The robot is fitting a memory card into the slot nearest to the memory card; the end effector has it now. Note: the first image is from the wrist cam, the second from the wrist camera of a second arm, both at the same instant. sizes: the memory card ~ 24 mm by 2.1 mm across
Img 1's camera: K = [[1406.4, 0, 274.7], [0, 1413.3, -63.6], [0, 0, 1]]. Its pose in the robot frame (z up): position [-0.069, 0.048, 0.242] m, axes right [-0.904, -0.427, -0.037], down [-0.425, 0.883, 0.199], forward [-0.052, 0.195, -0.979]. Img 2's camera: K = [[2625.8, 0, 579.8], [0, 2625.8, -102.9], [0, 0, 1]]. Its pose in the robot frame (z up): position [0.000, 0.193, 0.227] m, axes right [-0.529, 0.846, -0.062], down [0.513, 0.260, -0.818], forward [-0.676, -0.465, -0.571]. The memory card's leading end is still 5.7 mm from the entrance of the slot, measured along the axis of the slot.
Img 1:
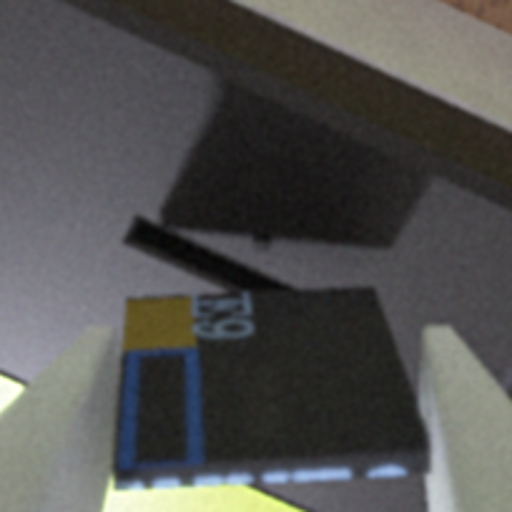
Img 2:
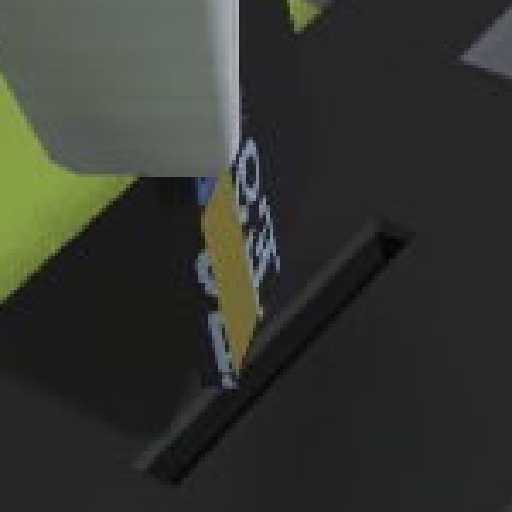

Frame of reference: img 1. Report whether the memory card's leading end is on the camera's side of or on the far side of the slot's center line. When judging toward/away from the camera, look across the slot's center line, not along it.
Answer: camera's side

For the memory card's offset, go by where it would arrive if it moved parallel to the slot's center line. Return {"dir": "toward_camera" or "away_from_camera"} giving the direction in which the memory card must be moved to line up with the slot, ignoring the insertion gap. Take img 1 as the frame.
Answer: {"dir": "away_from_camera"}

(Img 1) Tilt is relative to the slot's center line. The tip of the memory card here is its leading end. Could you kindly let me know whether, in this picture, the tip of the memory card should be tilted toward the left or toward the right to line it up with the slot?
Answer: The tip should be tilted toward the right.

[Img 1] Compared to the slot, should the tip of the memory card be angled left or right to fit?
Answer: Right.

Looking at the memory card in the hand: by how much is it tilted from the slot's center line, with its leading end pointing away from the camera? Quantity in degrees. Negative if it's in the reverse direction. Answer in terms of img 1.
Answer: 4

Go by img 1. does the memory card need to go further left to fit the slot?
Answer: yes

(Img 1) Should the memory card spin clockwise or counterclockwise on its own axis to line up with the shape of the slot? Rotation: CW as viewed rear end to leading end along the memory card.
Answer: clockwise

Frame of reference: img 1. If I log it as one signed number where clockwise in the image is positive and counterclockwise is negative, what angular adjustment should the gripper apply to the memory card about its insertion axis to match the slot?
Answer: 26°

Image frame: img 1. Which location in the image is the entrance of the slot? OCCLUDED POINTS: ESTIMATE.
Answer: (243, 280)

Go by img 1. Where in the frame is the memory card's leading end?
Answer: (251, 301)

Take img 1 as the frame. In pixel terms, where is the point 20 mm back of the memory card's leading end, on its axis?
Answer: (264, 396)

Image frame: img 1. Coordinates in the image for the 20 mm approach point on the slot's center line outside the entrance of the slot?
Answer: (229, 381)

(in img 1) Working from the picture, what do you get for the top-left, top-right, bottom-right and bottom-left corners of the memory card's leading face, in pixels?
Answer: (126, 296), (374, 285), (374, 305), (126, 317)

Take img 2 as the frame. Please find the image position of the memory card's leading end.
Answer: (264, 265)

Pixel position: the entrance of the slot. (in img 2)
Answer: (280, 344)

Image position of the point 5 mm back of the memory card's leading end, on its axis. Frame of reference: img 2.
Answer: (250, 199)

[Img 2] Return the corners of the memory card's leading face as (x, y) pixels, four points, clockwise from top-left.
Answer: (287, 156), (318, 155), (238, 389), (203, 390)

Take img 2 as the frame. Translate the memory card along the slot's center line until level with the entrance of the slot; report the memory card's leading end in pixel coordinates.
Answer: (275, 331)

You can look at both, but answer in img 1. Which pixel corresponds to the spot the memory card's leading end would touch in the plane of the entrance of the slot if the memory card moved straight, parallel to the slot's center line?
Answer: (254, 275)
